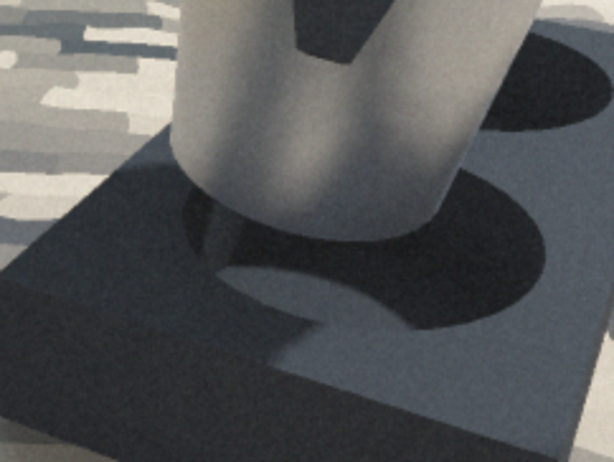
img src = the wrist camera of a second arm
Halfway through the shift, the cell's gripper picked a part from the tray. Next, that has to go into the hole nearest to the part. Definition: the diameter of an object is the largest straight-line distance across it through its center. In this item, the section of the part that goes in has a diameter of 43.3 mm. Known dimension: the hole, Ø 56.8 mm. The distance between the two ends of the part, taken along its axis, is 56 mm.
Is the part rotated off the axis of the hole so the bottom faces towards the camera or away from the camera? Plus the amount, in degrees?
away, 2°
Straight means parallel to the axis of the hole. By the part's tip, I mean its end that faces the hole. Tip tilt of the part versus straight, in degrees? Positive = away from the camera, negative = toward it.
+2°
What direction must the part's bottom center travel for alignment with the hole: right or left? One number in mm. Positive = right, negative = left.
9.6
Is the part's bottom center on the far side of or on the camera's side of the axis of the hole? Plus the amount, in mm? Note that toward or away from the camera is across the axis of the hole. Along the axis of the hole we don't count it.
far side, 0.7 mm
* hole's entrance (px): (360, 224)
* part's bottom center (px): (305, 158)
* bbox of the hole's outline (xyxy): [182, 142, 545, 330]
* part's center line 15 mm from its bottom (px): (328, 74)
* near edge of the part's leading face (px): (293, 233)
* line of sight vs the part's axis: 60°
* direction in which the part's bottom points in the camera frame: [-0.17, 0.85, 0.49]
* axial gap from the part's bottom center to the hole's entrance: 10.3 mm
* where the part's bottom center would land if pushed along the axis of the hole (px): (300, 214)
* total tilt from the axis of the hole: 9°
